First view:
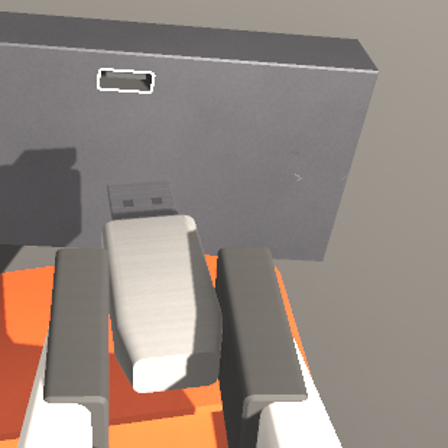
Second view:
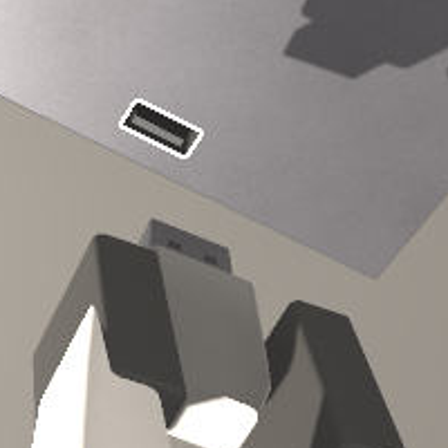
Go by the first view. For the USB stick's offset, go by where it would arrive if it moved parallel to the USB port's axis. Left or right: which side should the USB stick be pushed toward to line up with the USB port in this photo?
left

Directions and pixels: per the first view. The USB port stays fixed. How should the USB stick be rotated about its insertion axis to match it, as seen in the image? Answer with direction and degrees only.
clockwise 6 degrees

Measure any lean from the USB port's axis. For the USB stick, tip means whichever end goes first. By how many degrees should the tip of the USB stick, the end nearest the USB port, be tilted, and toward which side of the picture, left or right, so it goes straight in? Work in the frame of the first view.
5° to the right
